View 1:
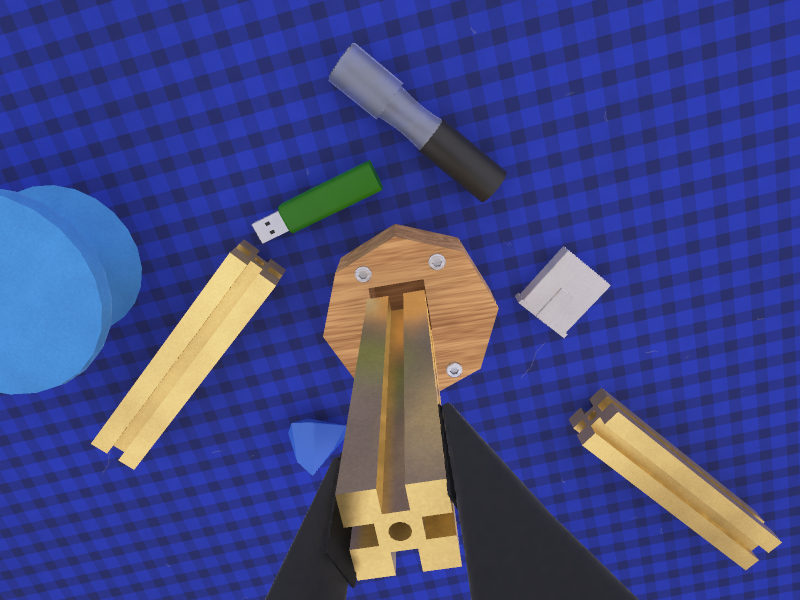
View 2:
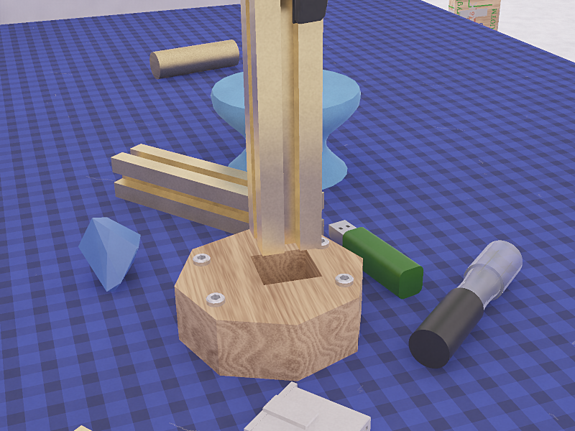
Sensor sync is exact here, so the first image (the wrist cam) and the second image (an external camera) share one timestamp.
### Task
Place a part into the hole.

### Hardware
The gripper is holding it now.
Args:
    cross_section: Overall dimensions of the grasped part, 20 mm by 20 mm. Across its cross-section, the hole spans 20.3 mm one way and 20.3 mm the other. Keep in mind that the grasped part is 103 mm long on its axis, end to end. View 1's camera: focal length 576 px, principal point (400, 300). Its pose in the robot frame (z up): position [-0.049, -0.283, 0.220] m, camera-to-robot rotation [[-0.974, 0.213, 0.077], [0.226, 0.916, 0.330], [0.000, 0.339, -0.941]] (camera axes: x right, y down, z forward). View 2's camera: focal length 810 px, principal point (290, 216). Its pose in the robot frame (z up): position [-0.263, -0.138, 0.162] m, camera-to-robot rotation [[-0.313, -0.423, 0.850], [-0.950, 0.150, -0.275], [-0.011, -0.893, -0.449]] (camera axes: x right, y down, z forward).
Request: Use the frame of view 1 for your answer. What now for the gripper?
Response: It's lined up and straight, so slide it straight in.

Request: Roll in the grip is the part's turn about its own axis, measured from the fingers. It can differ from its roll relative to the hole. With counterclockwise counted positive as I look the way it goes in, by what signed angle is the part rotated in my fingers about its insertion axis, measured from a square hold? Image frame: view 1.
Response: -20°
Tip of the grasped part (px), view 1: (400, 321)
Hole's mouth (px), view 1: (400, 309)
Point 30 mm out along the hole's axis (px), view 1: (400, 342)
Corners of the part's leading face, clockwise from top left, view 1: (367, 299), (424, 289), (433, 342), (378, 351)
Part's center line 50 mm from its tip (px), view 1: (400, 390)
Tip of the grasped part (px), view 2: (284, 238)
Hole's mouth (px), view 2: (285, 266)
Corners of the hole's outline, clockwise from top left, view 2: (250, 256), (305, 248), (322, 276), (263, 285)
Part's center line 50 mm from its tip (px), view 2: (282, 96)
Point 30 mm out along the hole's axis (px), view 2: (284, 186)
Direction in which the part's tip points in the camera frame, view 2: [0.01, 0.89, 0.45]
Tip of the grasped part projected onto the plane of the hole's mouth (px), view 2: (285, 266)
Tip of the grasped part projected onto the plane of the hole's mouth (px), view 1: (400, 310)
